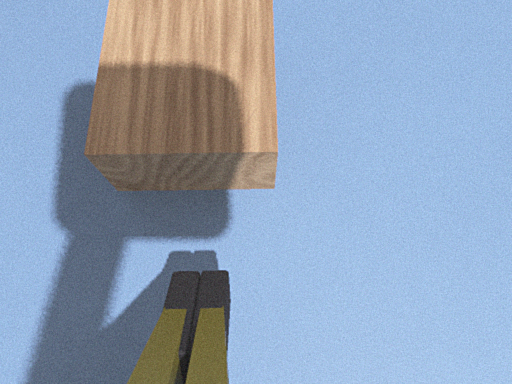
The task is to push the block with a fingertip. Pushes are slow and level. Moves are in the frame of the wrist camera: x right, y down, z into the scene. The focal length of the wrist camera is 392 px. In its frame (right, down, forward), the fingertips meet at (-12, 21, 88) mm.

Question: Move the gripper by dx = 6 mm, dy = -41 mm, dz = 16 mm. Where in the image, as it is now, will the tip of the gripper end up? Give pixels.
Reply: (232, 116)

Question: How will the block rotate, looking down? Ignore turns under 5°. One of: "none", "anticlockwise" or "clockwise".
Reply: anticlockwise
